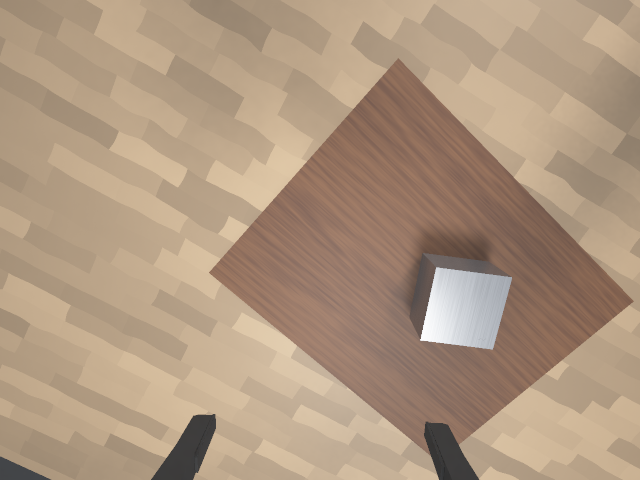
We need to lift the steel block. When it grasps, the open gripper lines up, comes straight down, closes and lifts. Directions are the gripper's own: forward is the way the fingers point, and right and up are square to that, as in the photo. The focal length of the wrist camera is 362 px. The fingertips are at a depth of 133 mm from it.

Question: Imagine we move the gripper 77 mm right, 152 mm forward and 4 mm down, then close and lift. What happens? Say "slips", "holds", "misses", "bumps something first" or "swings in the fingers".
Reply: bumps something first

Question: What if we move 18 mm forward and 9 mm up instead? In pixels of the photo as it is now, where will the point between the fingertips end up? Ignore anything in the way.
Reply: (321, 373)
